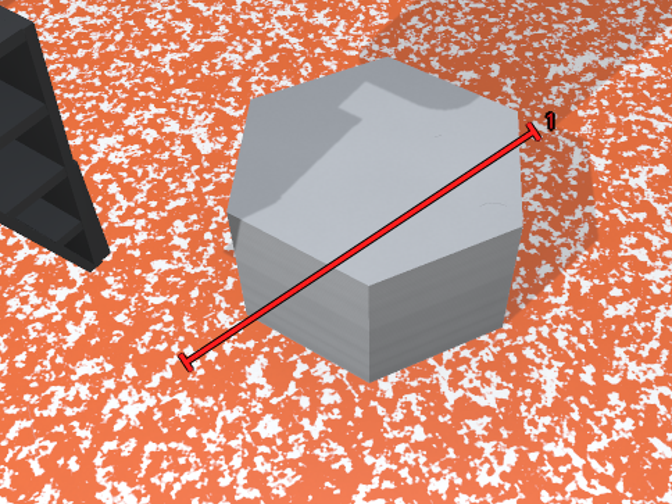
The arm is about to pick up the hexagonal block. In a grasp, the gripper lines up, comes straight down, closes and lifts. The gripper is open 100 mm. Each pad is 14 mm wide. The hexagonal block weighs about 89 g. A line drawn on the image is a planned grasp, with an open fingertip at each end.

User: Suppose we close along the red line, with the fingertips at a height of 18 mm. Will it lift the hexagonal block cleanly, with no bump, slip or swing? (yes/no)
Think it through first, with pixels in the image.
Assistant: Open fingertips: [185, 362] and [533, 131]
Way in: clear.
The fingers overlap it by 15 mm from their tips.
Width at the pads: 62 mm
Once gripped, the pads press on it about 5° from head-on.
Weight: about 89 g
Center of mass: [378, 215], 6 mm horizontally from the middle of where it's gripped
The pads can hold that.
Answer: yes
